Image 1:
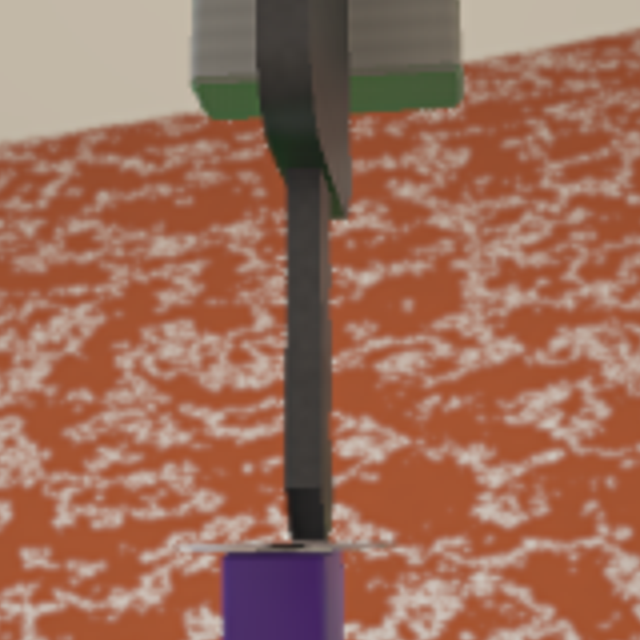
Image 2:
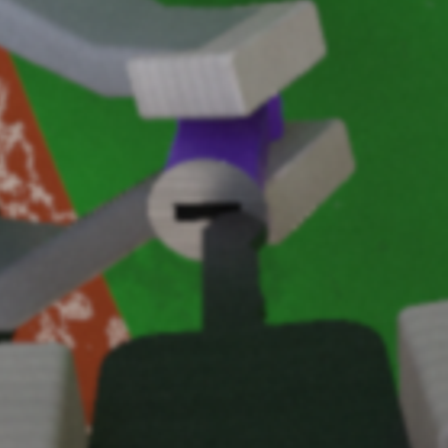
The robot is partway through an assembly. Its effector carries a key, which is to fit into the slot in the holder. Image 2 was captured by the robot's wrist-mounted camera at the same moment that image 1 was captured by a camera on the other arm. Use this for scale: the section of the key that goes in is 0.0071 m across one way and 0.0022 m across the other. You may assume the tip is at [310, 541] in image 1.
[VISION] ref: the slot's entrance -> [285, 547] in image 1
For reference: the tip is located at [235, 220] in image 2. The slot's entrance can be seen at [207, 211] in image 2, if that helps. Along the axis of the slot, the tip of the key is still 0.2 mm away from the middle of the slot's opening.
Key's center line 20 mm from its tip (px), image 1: [309, 230]
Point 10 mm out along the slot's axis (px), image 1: [282, 381]
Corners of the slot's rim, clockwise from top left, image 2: [172, 202], [240, 200], [242, 220], [175, 221]
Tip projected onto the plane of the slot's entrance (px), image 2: [235, 219]
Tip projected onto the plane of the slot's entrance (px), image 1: [310, 544]
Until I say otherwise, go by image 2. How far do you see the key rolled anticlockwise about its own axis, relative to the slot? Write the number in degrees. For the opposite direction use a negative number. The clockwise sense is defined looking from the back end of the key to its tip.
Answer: 0
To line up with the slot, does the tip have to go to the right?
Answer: No
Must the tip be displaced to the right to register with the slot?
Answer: No
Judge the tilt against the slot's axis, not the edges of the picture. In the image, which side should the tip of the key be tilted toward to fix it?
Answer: Right
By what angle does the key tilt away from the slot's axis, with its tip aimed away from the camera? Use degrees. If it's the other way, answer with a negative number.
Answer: +1
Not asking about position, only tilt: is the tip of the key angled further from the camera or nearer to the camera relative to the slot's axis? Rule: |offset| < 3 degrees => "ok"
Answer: ok
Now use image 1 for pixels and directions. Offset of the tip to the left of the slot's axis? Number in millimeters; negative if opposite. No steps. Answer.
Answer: -1.5
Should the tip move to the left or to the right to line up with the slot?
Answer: Left
